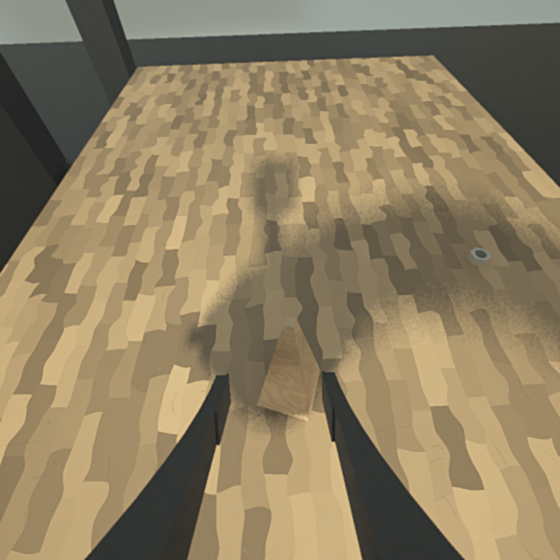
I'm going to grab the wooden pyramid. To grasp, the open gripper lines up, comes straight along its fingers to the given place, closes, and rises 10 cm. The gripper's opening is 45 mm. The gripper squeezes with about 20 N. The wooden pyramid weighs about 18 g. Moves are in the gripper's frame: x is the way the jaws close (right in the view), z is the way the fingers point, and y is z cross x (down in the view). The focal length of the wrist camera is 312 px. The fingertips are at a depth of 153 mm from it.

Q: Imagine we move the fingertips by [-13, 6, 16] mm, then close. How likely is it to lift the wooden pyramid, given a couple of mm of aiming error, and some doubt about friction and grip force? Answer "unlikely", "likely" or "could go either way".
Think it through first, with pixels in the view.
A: Open fingertips: [211, 382] and [294, 380]
Their height above the table: 23 mm
Way in: a finger hits the wooden pyramid at [302, 383].
Answer: unlikely
